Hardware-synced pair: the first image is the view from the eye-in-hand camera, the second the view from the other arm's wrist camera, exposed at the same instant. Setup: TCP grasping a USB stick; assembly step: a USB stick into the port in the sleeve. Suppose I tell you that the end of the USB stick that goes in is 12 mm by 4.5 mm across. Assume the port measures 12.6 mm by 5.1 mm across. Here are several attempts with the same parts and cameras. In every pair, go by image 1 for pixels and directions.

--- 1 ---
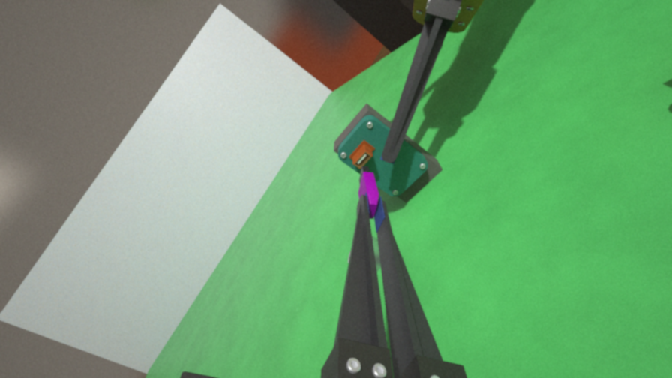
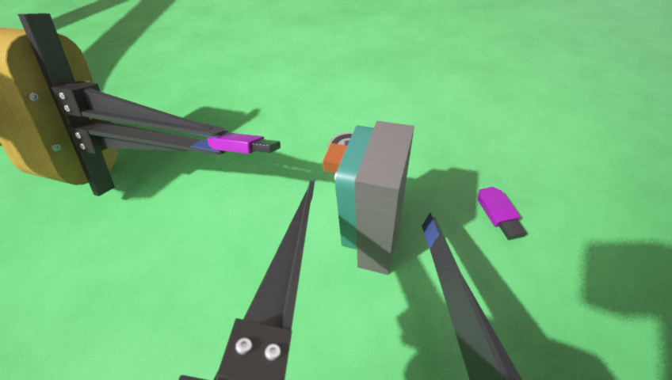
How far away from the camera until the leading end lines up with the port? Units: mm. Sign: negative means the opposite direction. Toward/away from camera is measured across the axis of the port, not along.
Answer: 4.5

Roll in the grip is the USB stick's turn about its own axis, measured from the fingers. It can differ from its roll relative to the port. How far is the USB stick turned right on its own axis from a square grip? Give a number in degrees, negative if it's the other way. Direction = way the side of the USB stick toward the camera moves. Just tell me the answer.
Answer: -9.0

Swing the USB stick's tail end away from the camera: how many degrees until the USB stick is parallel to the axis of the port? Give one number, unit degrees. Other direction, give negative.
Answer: -3.1
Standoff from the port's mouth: 29.8 mm

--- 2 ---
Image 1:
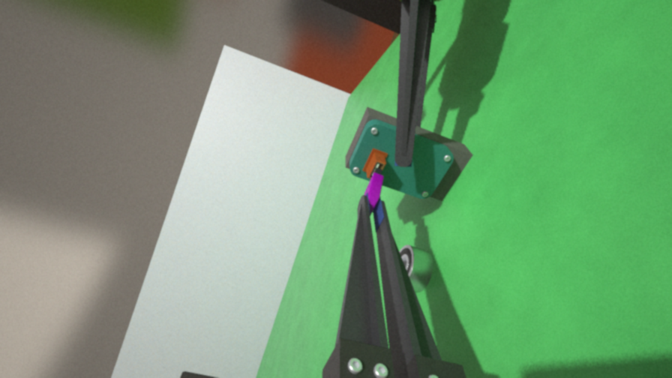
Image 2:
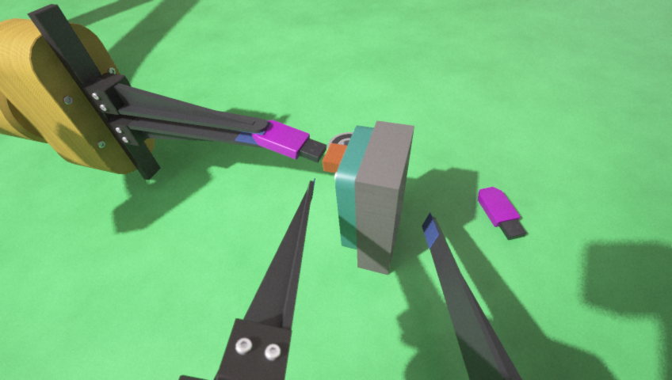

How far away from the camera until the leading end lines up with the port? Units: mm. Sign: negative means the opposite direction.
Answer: -1.6

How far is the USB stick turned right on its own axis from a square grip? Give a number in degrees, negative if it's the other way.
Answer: -0.4
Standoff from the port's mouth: 3.2 mm

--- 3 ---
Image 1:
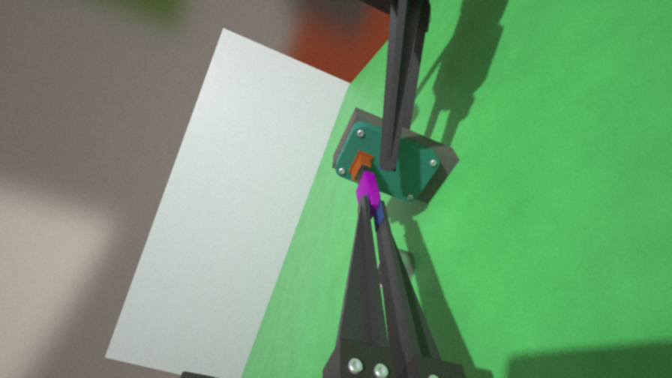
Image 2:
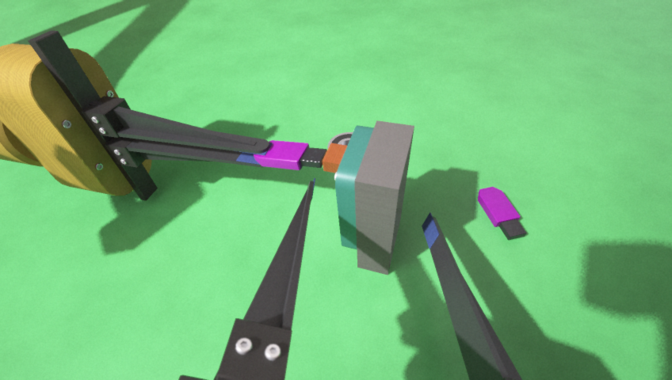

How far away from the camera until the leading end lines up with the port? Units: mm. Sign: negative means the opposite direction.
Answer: 1.5

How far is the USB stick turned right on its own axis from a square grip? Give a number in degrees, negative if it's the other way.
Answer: 0.0

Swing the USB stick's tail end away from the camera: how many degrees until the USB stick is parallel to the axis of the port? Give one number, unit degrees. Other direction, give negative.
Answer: -2.5
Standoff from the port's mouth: 1.1 mm

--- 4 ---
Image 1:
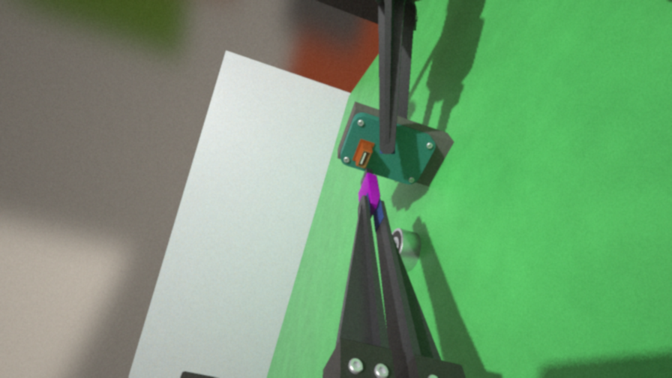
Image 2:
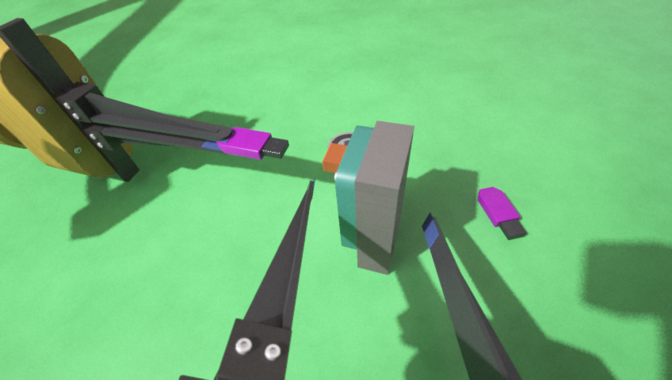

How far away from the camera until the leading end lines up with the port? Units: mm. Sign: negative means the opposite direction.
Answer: 0.0

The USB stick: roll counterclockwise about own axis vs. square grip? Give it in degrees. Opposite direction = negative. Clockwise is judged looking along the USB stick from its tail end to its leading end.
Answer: 0.0

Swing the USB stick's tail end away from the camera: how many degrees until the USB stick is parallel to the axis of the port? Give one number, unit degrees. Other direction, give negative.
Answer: 0.0
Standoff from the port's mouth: 25.8 mm
